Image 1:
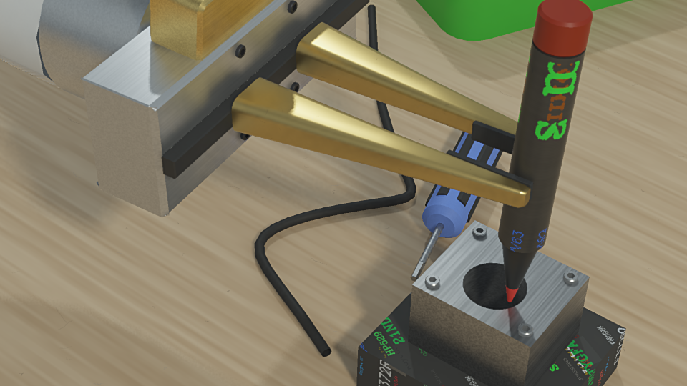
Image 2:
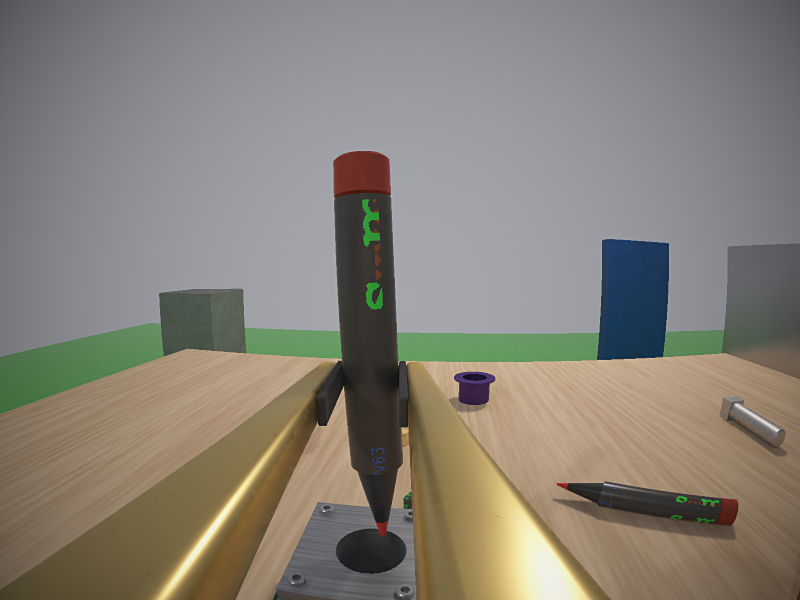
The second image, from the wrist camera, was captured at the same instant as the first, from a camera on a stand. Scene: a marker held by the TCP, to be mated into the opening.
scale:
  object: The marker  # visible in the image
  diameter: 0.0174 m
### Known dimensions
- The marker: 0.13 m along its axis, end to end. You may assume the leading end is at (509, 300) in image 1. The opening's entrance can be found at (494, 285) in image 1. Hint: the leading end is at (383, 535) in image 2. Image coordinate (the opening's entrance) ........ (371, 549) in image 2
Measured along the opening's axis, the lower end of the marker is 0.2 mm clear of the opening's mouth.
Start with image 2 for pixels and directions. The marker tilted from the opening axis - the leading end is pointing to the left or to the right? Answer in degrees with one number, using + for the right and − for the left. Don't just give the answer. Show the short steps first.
Leading end at (383, 535)
50 mm back along its center line: (373, 414)
If it were straight, that would be at (380, 415)
The difference has a component of 6.7 px to the left
At about 3.16 px/mm, that's 6.7 / 3.16 = 2.1 mm
Its upper end leans asin(2.1 / 50) = 2° that way, so its leading end points to the right
Answer: 2
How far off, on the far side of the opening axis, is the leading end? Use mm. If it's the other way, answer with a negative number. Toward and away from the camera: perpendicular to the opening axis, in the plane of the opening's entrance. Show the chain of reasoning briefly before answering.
Image 2: leading end at (383, 535), opening at (371, 549)
Image 1: leading end at (509, 300), opening at (494, 285)
Let g be the gap along the axis, d the offset away from image 2's camera, and s the offset to the right in image 2
s ≈ 4.6 mm
In image 2 it looks 5.4 mm out along the axis: 0.73 g + 0.68 d - 0.02 s = 5.4
In image 1 it looks 6.2 mm across the axis (right is positive): 0.96 d - 0.3 s = 6.2
Solving: g = 0.2 mm, d = 7.9 mm
Answer: 7.9
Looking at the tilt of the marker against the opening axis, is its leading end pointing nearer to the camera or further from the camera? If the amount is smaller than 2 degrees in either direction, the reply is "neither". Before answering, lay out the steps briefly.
Leading end at (383, 535)
50 mm back along its center line: (373, 414)
If it were straight, that would be at (380, 415)
The difference has a component of 1.1 px further from the camera
At about 1.2 px/mm, that's 1.1 / 1.2 = 0.9 mm
Its upper end leans asin(0.9 / 50) = 1° that way, so its leading end points nearer to the camera
Answer: neither
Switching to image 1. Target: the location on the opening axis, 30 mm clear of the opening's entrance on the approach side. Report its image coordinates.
(502, 229)
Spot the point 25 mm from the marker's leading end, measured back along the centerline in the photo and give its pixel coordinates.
(518, 252)
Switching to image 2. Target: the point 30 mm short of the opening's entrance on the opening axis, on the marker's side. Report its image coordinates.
(367, 482)
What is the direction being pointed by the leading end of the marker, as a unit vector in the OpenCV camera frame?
[0.04, 1.00, 0.07]
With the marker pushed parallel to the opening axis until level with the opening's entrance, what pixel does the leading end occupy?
(383, 535)
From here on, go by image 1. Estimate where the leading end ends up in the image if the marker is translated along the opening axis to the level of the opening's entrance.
(509, 300)
